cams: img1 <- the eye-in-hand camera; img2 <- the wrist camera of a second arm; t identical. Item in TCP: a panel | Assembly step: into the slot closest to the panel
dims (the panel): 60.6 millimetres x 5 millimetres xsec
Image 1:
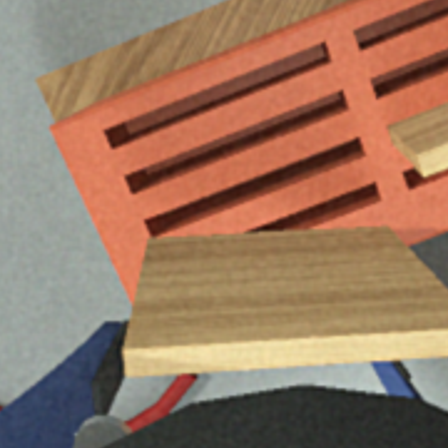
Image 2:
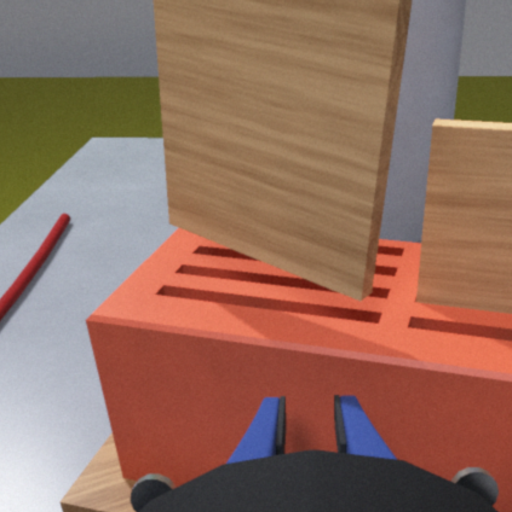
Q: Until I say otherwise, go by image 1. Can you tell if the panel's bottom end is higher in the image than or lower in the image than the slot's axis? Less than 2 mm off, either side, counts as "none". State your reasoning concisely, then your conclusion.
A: Leading end at [269, 240], slot at [271, 232]
Gap along the axis ≈ 13.0 mm
Pushed straight in, it lands at [269, 228]
Its miss has a component of 3.8 px up in the image
Scale that way ≈ 3.63 px/mm
Offset = 3.8 / 3.63 = 1.0 mm
Answer: none
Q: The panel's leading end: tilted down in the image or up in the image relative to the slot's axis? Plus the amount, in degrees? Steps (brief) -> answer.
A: Leading end at [269, 240]
50 mm back along its center line: [290, 303]
If it were straight, that would be at [270, 306]
The difference has a component of 2.6 px up in the image
At about 4.8 px/mm, that's 2.6 / 4.8 = 0.5 mm
Its tail end leans asin(0.5 / 50) = 1° that way, so its leading end points down in the image
Answer: 1° down
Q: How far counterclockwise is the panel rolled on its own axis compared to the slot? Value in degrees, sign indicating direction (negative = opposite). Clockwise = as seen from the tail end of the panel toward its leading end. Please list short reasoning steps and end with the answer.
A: Across its leading end, its midline runs from [148, 247] to [387, 234]
Matched to the slot, that would run from [158, 285] to [381, 196]
So it's rolled about 20° clockwise
Answer: -20
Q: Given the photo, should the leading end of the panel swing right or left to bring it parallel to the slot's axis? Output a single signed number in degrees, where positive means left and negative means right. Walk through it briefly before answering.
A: Leading end at [269, 240]
50 mm back along its center line: [290, 303]
If it were straight, that would be at [270, 306]
The difference has a component of 20.2 px right
At about 5.09 px/mm, that's 20.2 / 5.09 = 4.0 mm
Its tail end leans asin(4.0 / 50) = 5° that way, so its leading end points left
Answer: -5
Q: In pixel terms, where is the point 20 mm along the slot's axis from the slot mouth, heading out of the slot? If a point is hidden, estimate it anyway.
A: [272, 252]
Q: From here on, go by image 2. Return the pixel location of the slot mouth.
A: [265, 303]
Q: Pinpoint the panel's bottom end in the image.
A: [263, 256]
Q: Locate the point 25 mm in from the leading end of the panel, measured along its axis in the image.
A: [265, 160]
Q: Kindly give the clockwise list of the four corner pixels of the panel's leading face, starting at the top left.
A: [169, 224], [182, 218], [371, 293], [360, 302]
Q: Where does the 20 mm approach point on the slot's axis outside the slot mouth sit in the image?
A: [261, 233]
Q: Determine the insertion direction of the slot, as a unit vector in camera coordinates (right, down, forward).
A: [0.02, 0.81, 0.58]
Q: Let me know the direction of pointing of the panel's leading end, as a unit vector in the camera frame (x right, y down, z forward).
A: [-0.05, 0.79, 0.61]
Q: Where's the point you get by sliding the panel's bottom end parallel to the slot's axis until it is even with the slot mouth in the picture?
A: [266, 301]
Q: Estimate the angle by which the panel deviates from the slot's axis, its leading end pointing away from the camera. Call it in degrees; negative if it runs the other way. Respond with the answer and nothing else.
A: 3
